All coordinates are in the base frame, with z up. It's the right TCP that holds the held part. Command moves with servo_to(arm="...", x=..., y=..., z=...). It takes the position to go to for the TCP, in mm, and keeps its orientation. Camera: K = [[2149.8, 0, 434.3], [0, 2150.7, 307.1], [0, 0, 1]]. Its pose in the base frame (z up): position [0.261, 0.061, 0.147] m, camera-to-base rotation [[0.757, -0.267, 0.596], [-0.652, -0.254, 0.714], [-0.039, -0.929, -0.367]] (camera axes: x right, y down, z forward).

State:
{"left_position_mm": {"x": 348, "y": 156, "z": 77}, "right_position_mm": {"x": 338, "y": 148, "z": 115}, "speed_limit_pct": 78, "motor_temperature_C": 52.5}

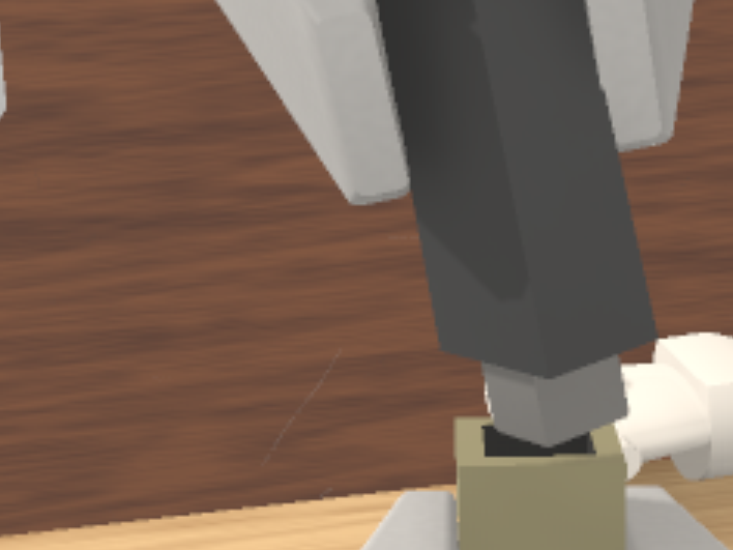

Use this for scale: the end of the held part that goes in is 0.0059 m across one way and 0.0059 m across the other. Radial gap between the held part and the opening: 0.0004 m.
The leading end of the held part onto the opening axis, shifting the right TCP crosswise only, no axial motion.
servo_to(arm="right", x=340, y=152, z=114)
